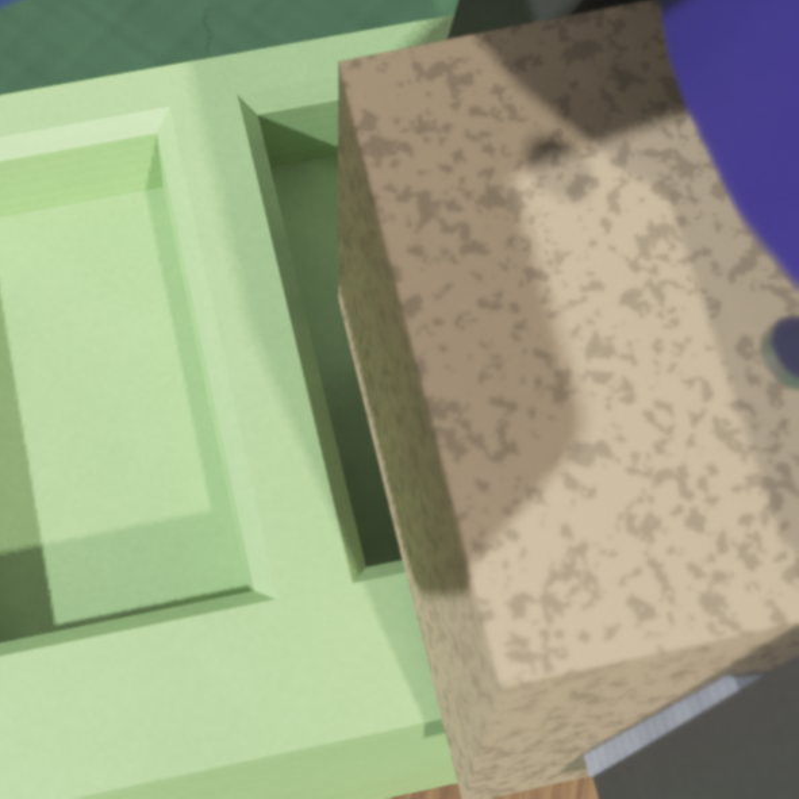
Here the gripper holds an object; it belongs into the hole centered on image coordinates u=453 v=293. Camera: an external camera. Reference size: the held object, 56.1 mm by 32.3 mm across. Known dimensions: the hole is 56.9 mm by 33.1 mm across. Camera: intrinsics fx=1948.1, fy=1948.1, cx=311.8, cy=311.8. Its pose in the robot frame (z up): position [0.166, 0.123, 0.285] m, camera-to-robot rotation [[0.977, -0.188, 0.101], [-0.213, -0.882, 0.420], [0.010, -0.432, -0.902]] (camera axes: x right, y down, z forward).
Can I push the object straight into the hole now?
Not yet. Move the object 15.2 mm left and 22.7 mm away from the camera. Then guide it straight in.

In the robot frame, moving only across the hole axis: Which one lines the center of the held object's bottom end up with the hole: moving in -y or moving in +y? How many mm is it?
+y, 27.2 mm

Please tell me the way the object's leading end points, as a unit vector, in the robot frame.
[0.03, 0.02, -1.00]

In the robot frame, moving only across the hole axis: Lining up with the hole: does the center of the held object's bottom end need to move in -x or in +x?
-x

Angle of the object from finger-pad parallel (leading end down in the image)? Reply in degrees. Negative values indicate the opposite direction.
0

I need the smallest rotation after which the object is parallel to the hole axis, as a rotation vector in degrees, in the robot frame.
[-1, 2, 0]
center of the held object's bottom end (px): (547,505)
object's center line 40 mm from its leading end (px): (591,358)
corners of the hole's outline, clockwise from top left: (257,105), (530,56), (670,499), (366,561)
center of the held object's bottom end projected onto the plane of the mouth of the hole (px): (544,512)
